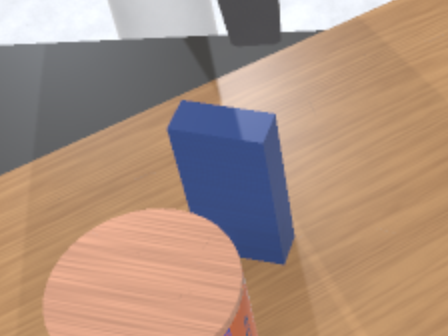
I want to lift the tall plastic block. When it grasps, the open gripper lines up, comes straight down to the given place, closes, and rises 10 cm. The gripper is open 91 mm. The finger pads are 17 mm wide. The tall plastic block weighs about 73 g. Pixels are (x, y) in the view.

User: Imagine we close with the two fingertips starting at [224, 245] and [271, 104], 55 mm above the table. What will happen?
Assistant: It's held firmly, and lifts cleanly.
